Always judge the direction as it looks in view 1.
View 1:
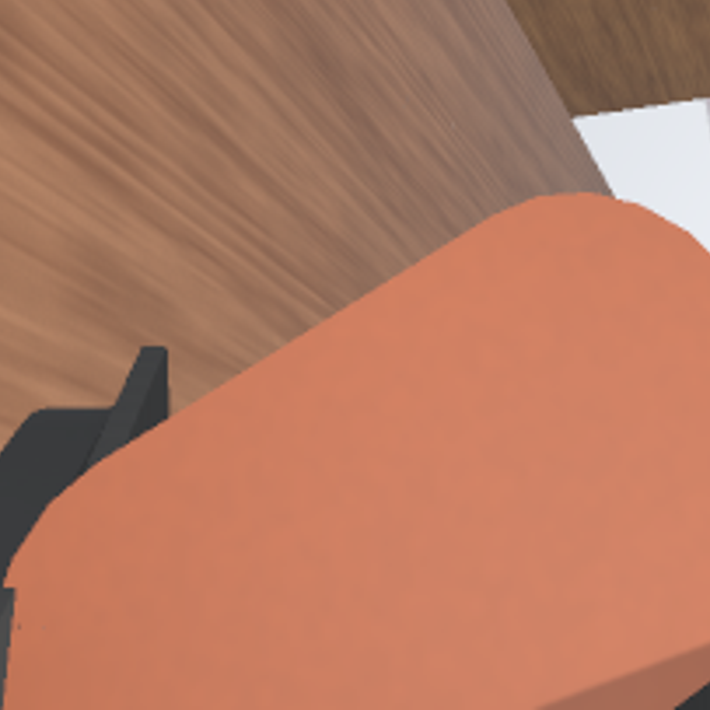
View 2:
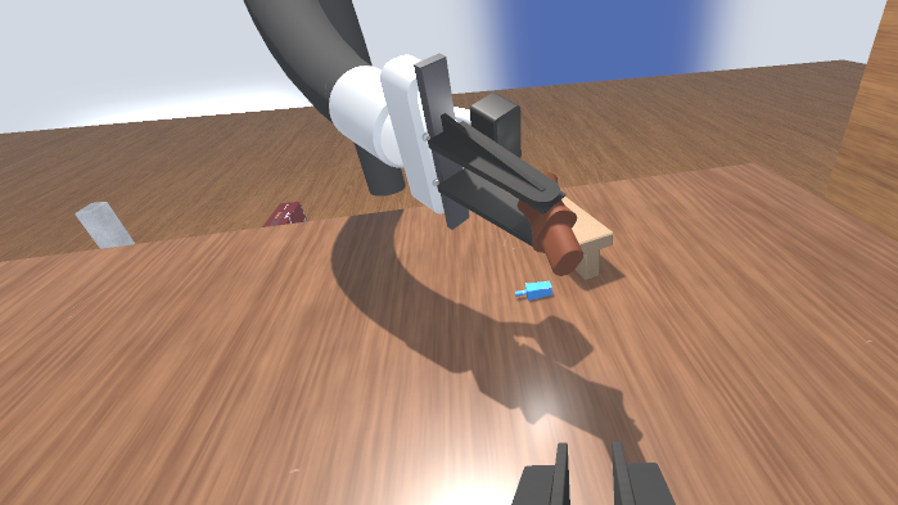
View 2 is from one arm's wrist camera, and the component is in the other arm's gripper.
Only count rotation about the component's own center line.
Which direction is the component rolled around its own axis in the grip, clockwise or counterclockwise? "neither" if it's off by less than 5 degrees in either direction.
Counterclockwise
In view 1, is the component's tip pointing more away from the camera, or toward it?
Away
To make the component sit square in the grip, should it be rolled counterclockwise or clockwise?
Clockwise
